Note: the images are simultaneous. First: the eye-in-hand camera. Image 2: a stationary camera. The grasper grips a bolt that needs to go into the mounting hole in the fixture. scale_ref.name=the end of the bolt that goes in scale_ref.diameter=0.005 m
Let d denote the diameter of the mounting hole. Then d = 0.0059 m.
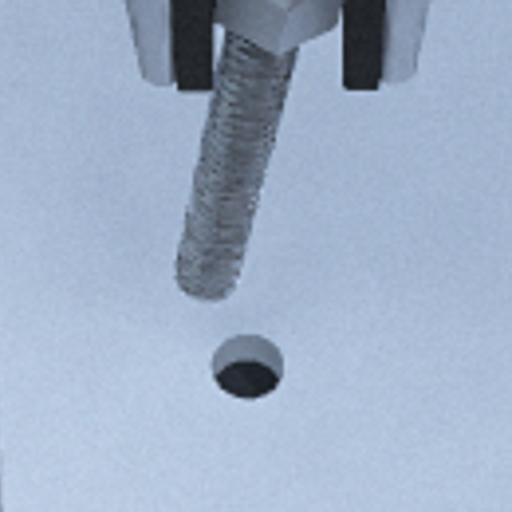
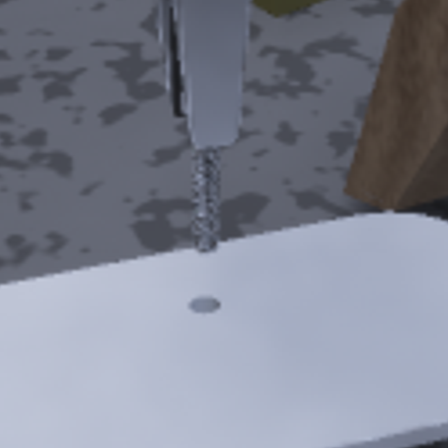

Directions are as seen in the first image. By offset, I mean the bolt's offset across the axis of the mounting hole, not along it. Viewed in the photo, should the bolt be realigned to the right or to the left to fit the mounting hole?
Right
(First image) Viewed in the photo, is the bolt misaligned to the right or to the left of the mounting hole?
Left
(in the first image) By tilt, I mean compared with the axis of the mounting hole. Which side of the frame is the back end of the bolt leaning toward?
Right
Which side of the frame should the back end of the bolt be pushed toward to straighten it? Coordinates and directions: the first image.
Left
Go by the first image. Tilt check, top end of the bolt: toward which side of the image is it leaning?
Right
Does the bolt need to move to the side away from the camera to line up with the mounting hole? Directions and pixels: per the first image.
No
